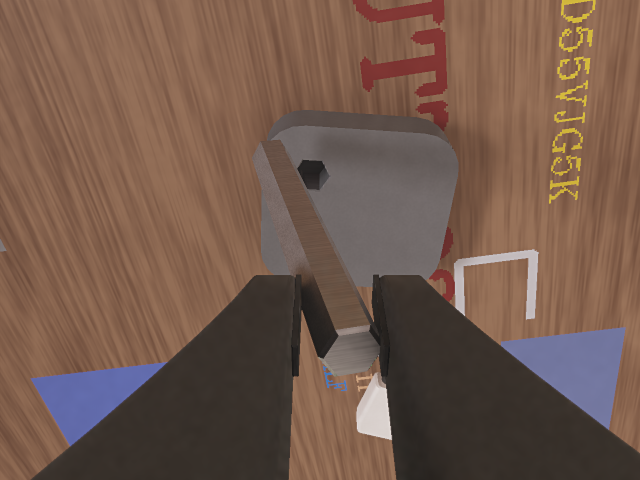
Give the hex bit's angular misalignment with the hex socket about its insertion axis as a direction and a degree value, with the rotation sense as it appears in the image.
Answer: anticlockwise 4 deg

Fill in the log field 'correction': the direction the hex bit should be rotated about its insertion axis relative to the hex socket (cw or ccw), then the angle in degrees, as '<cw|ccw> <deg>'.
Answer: cw 4

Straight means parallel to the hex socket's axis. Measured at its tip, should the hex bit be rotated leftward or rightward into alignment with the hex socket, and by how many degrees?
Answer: Rightward, 13°

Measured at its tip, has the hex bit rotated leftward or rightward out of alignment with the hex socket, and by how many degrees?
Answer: Leftward, 13°

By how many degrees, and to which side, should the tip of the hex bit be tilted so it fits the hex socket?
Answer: 13° to the right

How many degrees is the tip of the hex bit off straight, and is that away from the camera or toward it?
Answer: 2°, away from the camera

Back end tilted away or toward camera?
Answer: toward

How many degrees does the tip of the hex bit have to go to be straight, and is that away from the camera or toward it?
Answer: 2°, toward the camera

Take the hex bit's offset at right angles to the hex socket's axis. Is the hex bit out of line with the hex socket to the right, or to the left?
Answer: left

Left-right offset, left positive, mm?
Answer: 11.3 mm

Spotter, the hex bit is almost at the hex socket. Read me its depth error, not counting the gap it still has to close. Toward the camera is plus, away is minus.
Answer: +9.9 mm

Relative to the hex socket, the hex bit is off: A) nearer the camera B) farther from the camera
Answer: A
